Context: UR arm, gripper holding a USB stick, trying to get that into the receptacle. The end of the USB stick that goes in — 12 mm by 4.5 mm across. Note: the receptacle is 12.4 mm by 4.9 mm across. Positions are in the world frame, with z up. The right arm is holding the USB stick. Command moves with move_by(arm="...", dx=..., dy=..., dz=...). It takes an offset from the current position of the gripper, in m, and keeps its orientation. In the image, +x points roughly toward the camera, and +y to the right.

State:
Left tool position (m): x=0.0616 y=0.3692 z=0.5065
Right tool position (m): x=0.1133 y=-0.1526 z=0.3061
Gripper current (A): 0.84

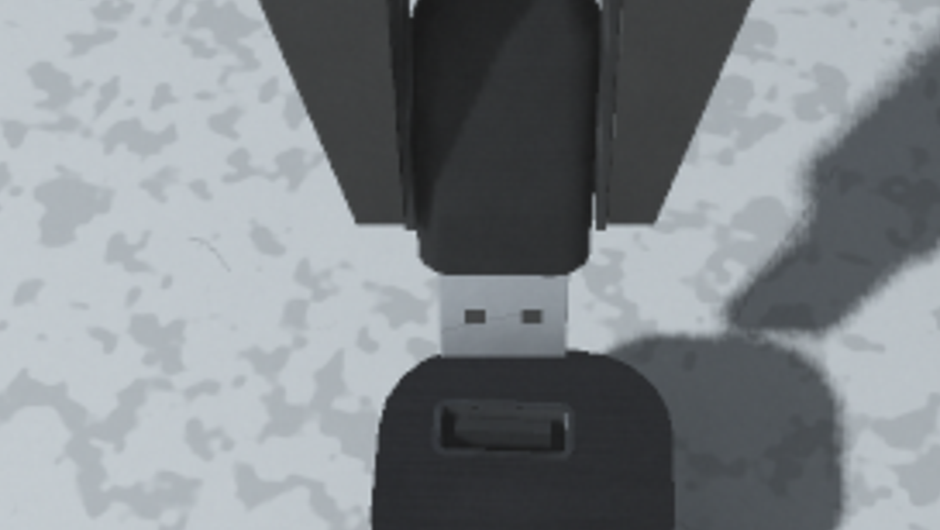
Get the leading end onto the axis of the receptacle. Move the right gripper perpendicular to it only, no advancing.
move_by(arm="right", dx=0.0031, dy=-0.0001, dz=0.0000)
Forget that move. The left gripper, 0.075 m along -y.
move_by(arm="left", dx=0.0000, dy=-0.0750, dz=0.0000)
